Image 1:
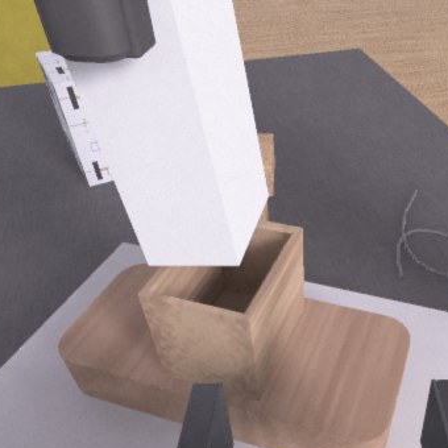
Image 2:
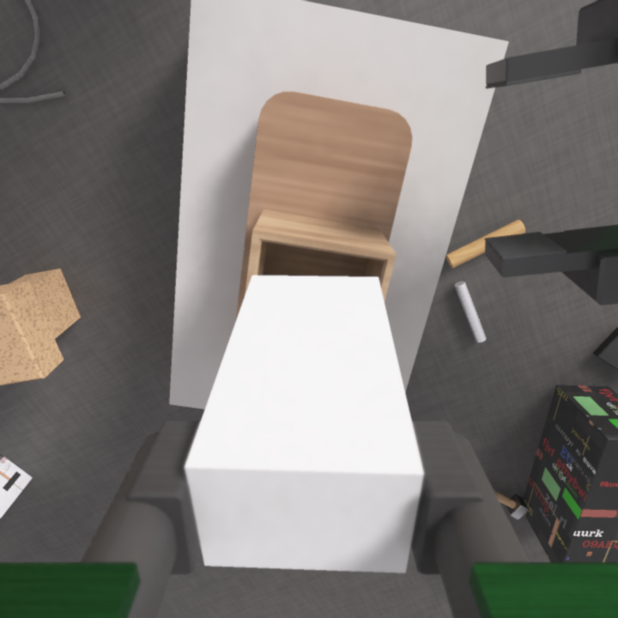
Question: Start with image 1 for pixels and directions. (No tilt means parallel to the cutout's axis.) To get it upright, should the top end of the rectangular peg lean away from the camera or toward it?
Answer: toward
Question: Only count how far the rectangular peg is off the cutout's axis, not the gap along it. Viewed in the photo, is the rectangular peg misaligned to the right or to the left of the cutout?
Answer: Left
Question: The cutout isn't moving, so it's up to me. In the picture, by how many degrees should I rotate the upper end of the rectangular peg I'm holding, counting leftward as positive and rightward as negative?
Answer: -5°
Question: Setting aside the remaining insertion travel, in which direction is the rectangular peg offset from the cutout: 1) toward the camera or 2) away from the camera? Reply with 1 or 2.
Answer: 2
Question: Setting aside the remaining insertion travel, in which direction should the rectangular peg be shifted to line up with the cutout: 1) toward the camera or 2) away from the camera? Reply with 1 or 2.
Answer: 1
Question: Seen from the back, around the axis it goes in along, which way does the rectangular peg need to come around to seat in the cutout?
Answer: Clockwise
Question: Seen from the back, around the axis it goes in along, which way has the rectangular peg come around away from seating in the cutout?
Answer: Counterclockwise
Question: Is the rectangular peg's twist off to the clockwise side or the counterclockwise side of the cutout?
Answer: counterclockwise
